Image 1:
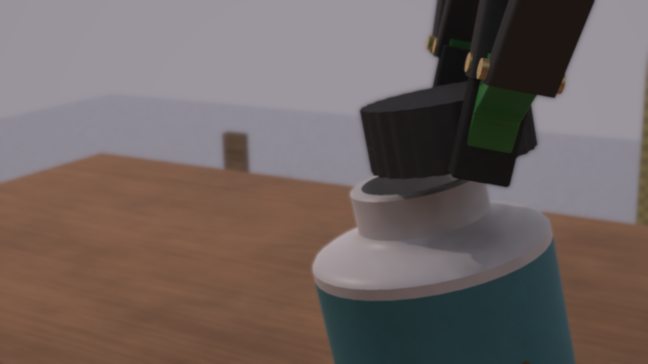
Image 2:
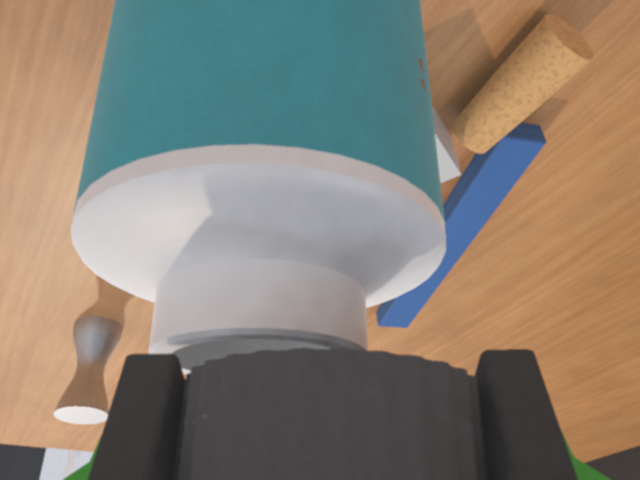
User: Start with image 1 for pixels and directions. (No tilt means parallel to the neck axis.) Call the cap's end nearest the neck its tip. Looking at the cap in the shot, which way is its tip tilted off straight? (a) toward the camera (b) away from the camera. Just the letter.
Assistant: a
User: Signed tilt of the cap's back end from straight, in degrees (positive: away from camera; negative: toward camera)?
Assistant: +2°
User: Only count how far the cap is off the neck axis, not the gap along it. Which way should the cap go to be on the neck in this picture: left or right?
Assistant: left
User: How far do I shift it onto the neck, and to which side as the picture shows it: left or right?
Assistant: 11.1 mm to the left
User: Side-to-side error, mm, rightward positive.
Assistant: 11.1 mm
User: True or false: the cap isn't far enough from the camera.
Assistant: True
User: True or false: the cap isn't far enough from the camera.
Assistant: True
